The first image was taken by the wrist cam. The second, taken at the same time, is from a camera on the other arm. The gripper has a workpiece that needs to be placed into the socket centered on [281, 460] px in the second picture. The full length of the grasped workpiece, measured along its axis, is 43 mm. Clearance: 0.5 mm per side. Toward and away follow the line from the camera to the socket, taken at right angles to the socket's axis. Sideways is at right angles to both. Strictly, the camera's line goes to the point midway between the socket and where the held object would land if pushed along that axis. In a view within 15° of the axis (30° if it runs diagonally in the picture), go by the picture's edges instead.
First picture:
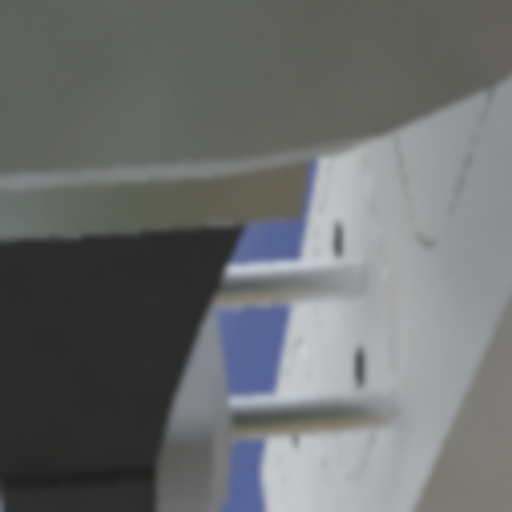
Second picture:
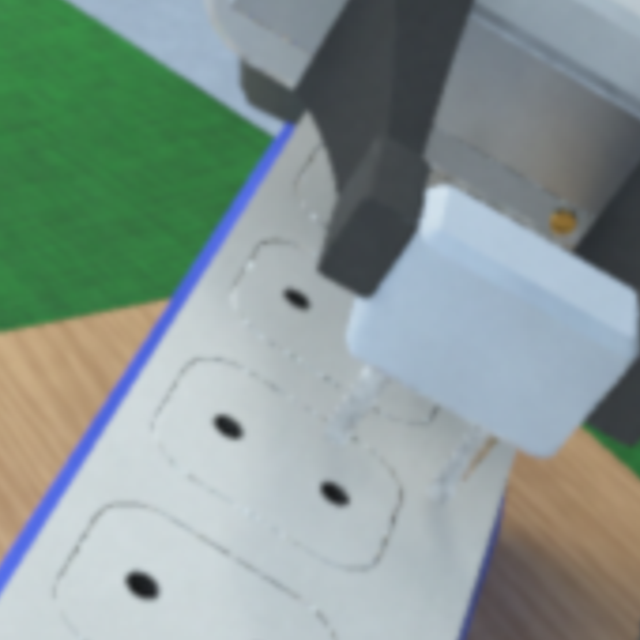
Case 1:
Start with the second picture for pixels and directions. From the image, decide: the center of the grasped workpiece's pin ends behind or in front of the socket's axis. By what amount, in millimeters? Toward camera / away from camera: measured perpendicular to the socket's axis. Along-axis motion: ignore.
Behind, 13.8 mm
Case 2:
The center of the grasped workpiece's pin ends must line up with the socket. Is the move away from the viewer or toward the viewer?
Toward
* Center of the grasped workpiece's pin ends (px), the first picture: [377, 340]
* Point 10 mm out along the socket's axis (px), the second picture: [313, 415]
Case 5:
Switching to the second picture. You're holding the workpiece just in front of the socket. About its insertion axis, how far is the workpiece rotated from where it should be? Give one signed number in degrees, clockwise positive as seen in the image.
-6.7°
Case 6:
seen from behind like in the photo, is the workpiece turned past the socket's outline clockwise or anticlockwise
anticlockwise
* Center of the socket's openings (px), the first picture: [348, 304]
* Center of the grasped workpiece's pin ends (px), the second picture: [385, 465]
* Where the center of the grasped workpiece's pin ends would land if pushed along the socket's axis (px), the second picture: [381, 470]
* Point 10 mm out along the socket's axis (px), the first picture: [269, 310]
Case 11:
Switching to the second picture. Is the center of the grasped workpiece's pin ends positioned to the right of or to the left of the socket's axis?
Right
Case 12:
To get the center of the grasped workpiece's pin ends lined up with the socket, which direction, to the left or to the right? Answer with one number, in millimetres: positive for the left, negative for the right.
13.3
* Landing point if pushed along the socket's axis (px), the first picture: [387, 339]
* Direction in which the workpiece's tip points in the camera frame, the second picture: [-0.45, 0.61, 0.65]
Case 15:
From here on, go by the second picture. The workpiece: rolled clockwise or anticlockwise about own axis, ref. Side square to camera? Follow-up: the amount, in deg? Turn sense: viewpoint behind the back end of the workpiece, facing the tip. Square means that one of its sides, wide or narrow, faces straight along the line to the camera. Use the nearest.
Anticlockwise, 15.2 degrees
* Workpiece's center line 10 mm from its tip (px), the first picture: [287, 347]
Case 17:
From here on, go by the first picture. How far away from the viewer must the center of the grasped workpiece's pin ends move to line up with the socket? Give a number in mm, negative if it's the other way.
18.7
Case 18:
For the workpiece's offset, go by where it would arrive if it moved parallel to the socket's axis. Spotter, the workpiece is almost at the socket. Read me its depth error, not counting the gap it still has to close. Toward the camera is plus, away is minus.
+18.7 mm
